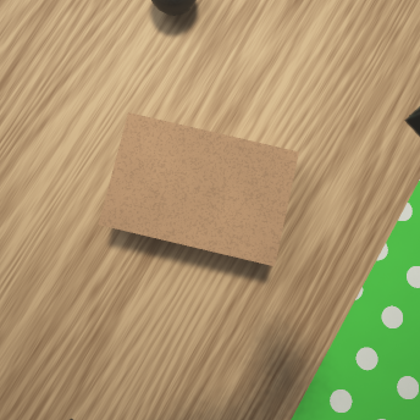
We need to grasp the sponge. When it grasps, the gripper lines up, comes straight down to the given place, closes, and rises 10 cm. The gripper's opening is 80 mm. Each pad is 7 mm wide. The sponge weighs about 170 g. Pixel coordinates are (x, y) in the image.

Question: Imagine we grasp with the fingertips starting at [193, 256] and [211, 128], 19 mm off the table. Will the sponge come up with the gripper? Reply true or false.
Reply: true
